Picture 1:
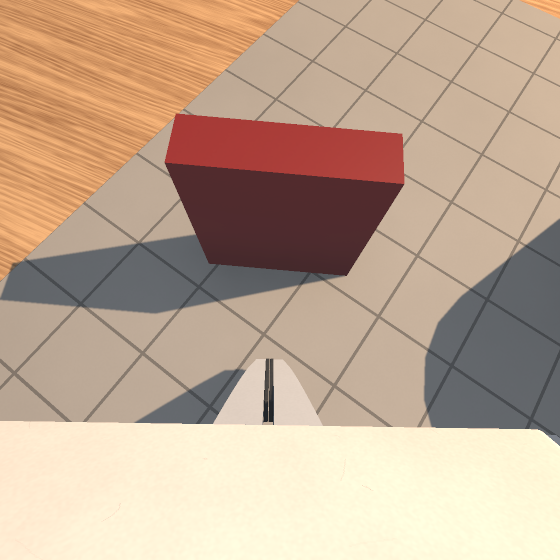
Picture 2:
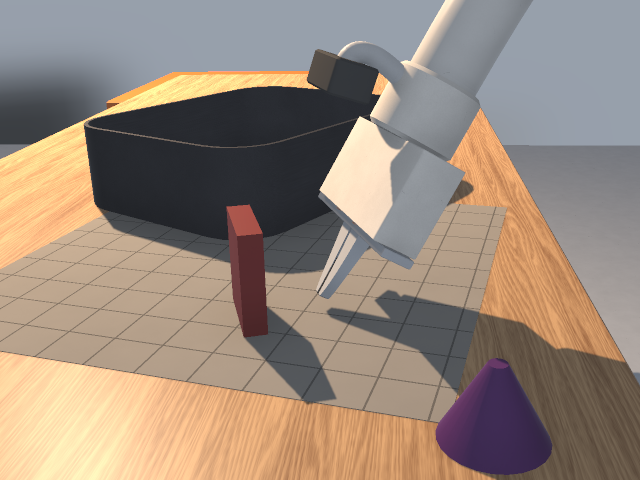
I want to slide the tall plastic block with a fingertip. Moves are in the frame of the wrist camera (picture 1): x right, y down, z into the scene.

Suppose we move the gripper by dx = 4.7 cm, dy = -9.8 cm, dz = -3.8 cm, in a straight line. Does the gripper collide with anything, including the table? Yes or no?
Yes

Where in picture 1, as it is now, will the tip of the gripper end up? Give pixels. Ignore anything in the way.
(432, 51)
